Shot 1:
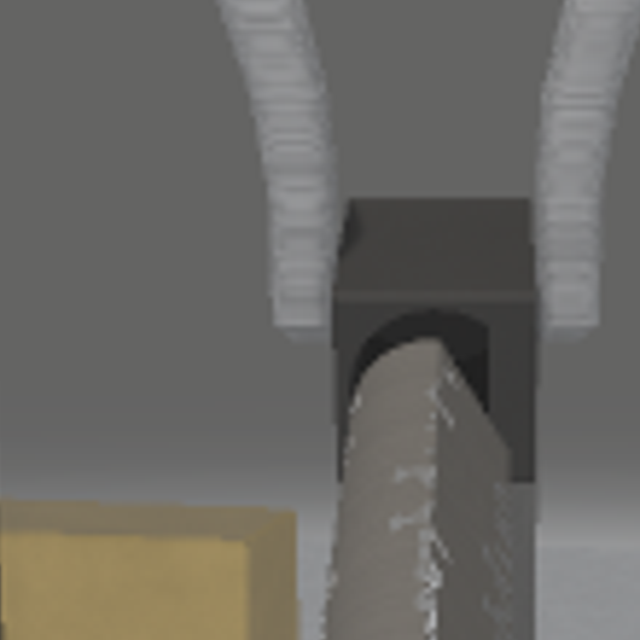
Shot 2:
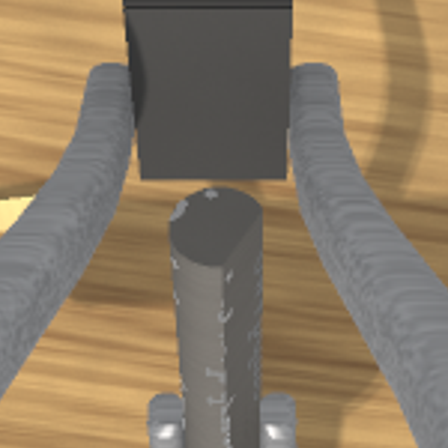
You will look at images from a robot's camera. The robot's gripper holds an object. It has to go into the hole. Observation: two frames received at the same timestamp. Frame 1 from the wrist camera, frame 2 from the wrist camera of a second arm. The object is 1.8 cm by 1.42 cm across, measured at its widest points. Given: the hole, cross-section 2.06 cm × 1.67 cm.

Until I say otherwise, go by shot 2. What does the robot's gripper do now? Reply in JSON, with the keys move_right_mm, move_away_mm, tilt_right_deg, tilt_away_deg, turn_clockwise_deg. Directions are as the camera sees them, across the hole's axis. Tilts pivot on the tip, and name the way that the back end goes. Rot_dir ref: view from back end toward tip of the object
{"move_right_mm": 0.0, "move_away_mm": 5.1, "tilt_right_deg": 0, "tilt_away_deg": 0, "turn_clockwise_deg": 30}
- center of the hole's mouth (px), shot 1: (435, 391)
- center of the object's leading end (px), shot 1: (433, 417)
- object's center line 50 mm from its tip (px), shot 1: (423, 630)
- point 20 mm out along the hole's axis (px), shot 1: (432, 458)
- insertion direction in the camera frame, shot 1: [-0.03, -0.47, 0.88]
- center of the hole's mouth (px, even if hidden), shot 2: (215, 127)
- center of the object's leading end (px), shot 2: (218, 225)
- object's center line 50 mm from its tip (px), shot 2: (223, 373)
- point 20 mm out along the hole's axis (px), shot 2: (217, 201)
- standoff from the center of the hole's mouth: 20.6 mm
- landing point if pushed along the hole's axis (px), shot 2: (216, 149)
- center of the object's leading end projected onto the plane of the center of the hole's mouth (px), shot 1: (436, 351)
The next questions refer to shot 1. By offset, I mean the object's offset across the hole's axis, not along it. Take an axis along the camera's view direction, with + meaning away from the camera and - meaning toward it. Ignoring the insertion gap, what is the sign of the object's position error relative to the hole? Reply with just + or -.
-
